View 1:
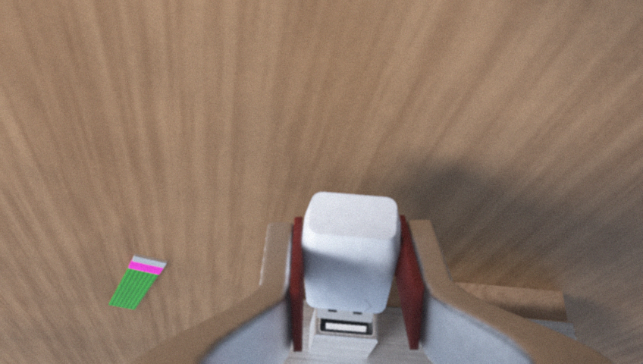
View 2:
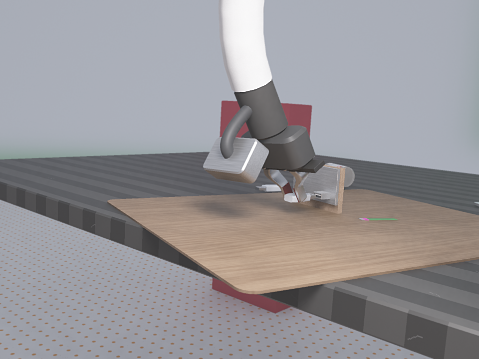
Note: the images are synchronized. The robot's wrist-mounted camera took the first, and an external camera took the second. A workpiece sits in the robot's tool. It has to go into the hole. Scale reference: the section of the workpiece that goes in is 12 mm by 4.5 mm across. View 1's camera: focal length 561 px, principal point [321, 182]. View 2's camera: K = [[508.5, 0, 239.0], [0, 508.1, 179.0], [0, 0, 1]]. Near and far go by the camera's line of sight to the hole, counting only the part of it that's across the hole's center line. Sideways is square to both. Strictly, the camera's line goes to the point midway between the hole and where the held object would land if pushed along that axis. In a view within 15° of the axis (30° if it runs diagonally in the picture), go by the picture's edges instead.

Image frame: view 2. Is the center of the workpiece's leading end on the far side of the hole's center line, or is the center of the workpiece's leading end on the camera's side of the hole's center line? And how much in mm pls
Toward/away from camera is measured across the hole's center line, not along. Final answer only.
2.0 mm to the camera's side
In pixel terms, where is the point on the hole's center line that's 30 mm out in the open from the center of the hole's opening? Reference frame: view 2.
[299, 196]
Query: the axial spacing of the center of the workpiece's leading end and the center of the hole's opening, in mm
10.6
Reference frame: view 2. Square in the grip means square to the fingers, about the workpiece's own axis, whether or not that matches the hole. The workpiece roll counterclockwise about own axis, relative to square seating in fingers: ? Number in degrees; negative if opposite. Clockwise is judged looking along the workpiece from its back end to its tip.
-7
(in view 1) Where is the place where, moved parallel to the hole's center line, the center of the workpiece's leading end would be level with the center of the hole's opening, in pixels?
[338, 325]
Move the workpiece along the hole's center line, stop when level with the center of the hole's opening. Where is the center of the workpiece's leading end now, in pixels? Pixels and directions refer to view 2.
[318, 195]
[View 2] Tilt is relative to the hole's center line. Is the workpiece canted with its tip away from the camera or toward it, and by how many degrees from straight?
Tip away from the camera, 6°
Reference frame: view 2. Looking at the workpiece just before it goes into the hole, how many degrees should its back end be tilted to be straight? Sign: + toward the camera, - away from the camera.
-6°
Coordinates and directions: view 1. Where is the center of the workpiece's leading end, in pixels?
[345, 310]
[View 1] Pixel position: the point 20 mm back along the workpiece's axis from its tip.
[348, 274]
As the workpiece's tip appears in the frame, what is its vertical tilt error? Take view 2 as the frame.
Tip tilted up
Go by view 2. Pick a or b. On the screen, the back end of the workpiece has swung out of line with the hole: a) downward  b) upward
a
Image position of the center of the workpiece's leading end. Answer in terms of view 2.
[312, 195]
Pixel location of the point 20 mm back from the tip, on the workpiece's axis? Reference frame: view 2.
[301, 196]
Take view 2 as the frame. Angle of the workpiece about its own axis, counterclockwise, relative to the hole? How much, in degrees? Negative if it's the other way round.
-3
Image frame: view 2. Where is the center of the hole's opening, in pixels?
[317, 195]
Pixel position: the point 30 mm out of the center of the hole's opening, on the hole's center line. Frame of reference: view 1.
[369, 274]
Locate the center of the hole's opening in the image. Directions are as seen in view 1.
[346, 322]
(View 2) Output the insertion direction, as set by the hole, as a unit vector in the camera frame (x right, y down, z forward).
[0.82, -0.03, 0.57]
